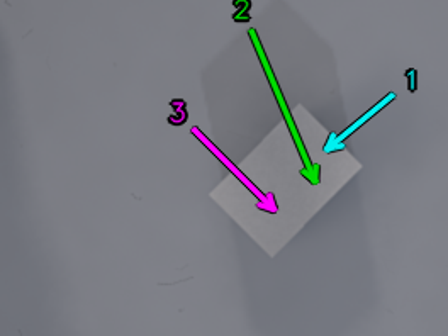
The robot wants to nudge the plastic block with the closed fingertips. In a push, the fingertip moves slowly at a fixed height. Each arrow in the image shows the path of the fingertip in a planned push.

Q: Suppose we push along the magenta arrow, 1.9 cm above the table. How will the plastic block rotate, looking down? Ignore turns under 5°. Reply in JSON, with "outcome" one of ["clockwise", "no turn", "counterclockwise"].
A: {"outcome": "counterclockwise"}
